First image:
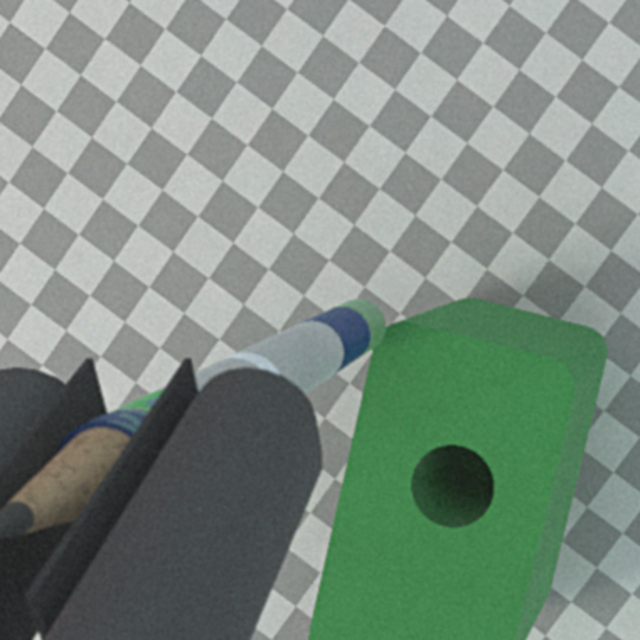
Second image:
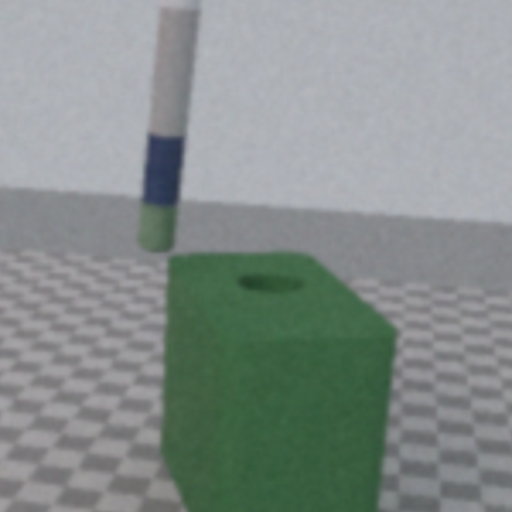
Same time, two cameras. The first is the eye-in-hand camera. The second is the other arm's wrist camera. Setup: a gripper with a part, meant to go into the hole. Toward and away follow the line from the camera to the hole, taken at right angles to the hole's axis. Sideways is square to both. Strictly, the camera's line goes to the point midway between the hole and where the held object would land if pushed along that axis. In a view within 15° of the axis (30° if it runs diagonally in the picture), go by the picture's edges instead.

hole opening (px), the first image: (452, 486)
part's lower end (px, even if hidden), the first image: (360, 324)
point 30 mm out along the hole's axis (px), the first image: (406, 532)
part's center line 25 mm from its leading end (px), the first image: (319, 348)
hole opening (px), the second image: (269, 283)
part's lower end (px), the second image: (155, 248)
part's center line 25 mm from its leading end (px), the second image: (165, 147)
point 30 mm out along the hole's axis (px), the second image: (278, 153)
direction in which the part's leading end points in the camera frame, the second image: [-0.09, 0.93, 0.35]
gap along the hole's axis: 2.1 mm
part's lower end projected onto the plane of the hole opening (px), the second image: (154, 256)
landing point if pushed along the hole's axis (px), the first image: (363, 323)
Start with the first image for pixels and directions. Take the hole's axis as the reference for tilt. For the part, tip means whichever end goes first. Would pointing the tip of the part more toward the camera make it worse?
No
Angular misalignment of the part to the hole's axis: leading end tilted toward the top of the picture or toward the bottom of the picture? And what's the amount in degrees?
4° up
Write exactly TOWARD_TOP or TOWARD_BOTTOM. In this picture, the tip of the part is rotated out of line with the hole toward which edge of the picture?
TOWARD_TOP
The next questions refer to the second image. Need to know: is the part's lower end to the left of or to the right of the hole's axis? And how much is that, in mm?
27.6 mm left
